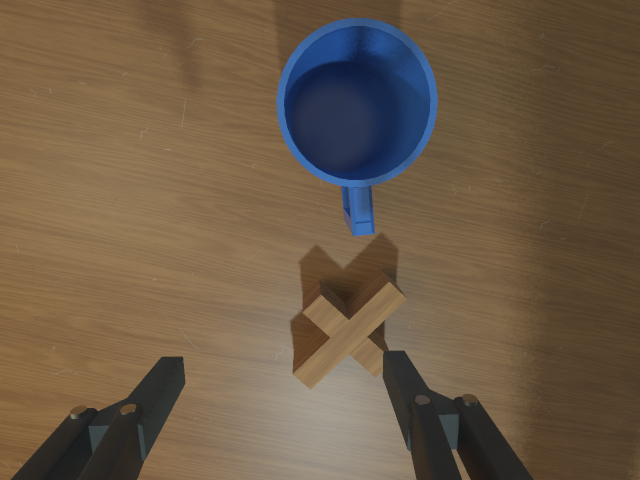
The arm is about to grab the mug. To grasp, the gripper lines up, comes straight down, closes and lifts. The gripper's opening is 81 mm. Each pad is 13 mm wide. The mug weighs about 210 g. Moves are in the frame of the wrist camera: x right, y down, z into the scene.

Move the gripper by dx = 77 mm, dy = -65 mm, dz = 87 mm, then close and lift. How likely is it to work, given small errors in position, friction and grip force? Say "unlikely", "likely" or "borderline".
unlikely
